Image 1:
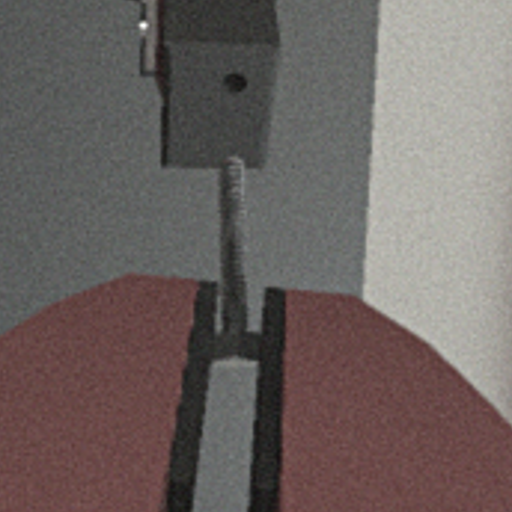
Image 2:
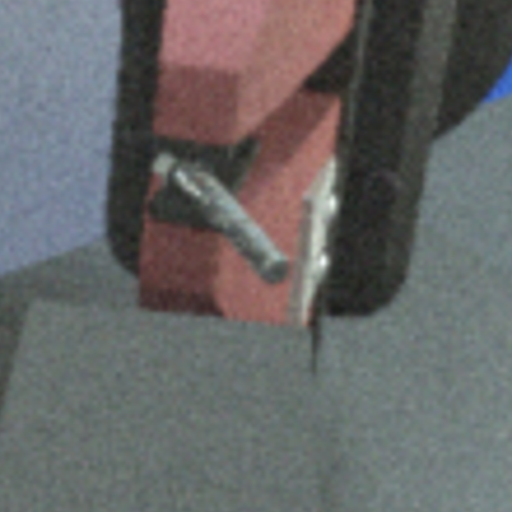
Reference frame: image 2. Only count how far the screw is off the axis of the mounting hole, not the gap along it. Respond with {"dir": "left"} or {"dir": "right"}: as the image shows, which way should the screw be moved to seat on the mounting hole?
{"dir": "left"}
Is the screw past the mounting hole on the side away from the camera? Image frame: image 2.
Yes
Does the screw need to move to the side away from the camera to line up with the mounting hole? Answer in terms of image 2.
No
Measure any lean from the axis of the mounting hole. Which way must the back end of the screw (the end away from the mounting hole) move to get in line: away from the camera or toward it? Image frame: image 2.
Away from the camera
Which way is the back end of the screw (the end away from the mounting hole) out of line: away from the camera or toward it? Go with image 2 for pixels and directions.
Toward it
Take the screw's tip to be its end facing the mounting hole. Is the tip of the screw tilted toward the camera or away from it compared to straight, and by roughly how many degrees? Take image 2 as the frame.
Away from the camera, 4.4°
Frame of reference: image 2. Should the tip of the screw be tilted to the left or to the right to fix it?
The tip should be tilted to the left.
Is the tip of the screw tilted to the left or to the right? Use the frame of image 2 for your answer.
The tip is tilted to the right.
